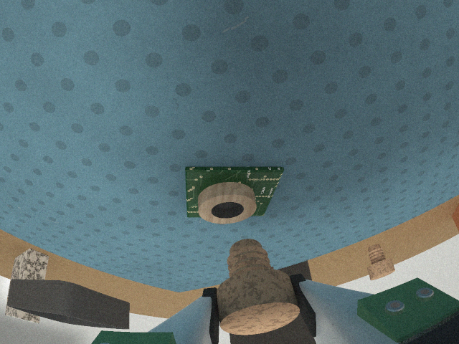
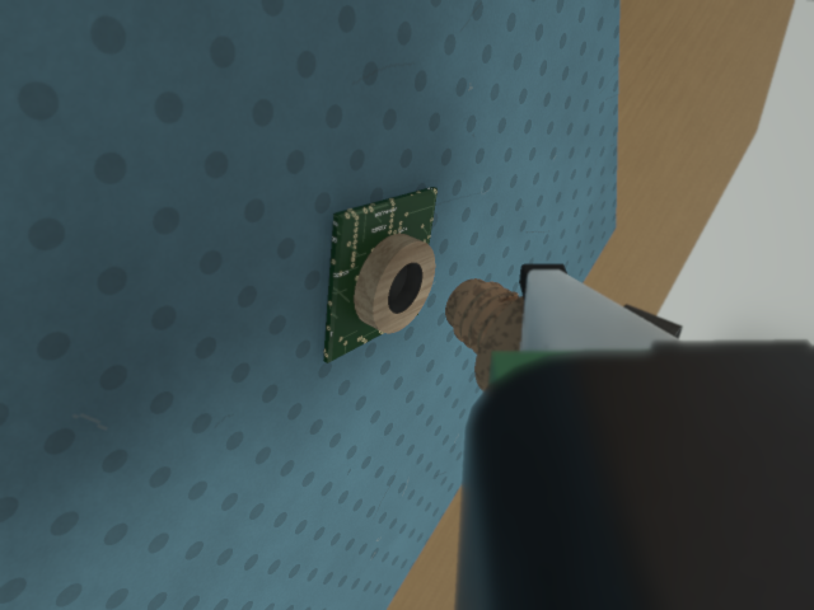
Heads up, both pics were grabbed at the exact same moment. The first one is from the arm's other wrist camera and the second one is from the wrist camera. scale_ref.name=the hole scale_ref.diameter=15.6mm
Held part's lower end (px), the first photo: (245, 248)
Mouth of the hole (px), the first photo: (227, 210)
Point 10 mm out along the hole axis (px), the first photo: (229, 229)
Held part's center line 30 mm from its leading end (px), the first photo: (258, 311)
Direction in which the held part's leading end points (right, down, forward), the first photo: [-0.12, -0.55, 0.83]
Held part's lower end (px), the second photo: (466, 302)
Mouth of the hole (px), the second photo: (405, 288)
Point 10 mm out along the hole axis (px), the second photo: (434, 301)
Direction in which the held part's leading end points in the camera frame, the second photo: [-0.56, -0.45, 0.69]
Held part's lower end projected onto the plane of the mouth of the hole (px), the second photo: (402, 273)
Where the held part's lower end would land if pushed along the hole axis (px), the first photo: (240, 207)
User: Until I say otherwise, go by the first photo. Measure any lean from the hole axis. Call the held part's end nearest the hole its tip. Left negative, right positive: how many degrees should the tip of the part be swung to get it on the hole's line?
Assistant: 3°
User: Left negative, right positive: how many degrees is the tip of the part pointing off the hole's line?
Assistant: -3°
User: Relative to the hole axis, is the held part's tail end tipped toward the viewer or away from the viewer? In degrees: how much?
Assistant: Toward, 17°
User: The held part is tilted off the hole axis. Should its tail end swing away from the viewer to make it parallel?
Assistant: Yes
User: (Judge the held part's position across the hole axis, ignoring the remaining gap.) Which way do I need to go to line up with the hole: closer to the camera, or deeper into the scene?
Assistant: Deeper into the scene.
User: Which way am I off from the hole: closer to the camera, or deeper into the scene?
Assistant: Closer to the camera.
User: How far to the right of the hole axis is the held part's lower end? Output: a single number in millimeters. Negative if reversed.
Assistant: 6.0
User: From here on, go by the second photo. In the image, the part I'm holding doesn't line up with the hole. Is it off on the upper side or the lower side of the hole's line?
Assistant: upper
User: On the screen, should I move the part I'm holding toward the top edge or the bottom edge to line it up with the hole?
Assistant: bottom
